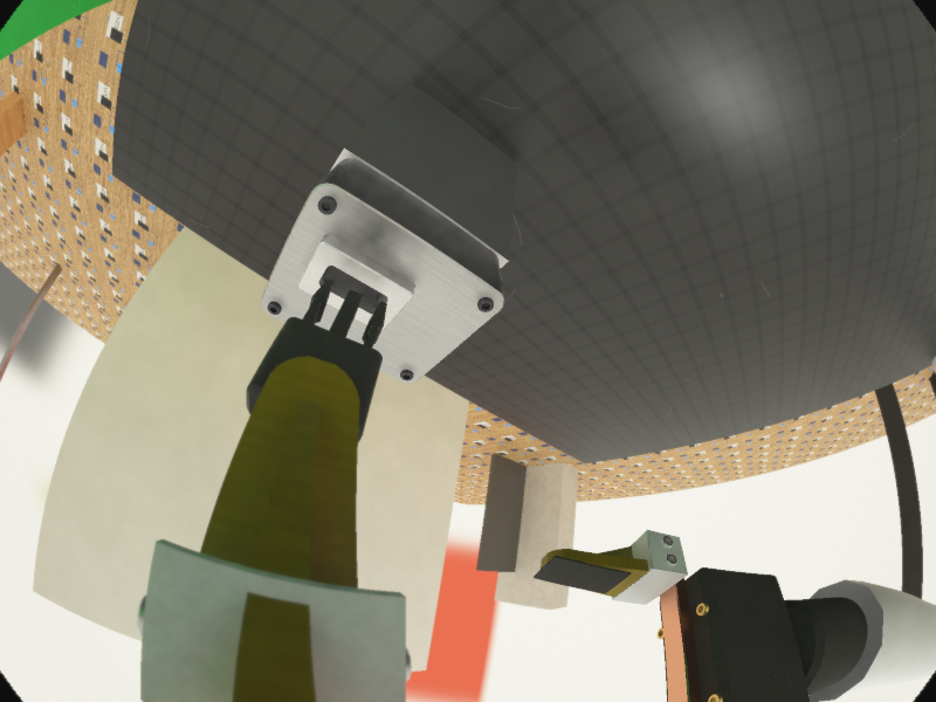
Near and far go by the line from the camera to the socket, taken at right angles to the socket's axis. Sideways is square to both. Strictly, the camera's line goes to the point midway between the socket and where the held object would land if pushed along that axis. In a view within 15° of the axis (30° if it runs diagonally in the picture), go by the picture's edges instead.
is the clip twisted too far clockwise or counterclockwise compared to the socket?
counterclockwise
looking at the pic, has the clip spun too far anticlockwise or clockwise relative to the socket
anticlockwise
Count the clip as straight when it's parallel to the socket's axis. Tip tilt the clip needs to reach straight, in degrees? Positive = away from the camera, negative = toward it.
-4°
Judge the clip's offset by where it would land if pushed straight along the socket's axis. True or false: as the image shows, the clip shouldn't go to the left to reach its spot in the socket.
False
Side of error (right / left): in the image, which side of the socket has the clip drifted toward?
Right
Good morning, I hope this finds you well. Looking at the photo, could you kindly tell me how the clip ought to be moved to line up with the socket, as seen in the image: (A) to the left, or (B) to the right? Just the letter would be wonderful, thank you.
A
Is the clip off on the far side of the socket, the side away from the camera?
No
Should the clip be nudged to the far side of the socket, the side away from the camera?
Yes
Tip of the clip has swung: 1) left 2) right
2
